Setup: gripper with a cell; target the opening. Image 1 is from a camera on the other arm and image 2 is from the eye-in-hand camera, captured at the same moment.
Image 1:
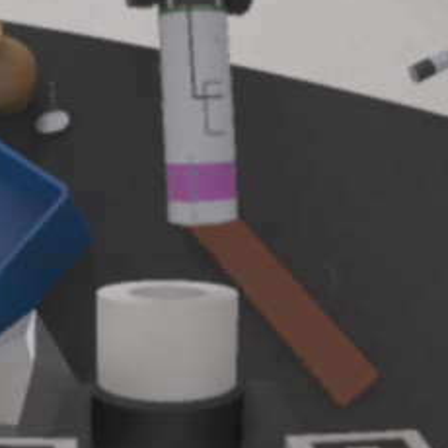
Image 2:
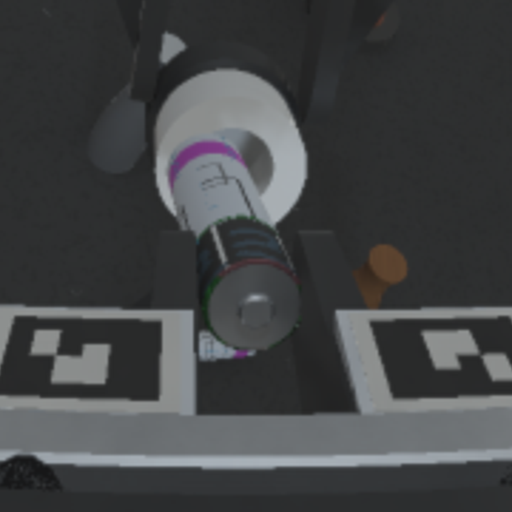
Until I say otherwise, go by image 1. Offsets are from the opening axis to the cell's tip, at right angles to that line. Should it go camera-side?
No.
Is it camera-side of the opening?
Yes.
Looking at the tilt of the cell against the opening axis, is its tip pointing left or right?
right
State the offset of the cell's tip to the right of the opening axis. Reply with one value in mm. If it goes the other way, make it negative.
5.5
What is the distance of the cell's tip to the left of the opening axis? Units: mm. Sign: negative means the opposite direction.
-5.5
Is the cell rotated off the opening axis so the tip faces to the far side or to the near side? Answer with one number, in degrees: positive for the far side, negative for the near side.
2.7
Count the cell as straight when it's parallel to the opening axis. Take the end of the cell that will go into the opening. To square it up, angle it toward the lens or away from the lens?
Toward the lens
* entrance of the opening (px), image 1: (167, 292)
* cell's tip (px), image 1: (203, 220)
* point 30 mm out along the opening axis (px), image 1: (168, 102)
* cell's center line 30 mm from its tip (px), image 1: (192, 25)
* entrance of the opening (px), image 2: (231, 168)
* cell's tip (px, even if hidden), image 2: (204, 169)
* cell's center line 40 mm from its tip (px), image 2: (249, 291)
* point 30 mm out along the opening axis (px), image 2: (249, 253)
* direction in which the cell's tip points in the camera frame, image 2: [-0.08, -0.19, 0.98]
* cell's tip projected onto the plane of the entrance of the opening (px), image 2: (200, 142)
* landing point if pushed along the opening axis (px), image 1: (202, 295)
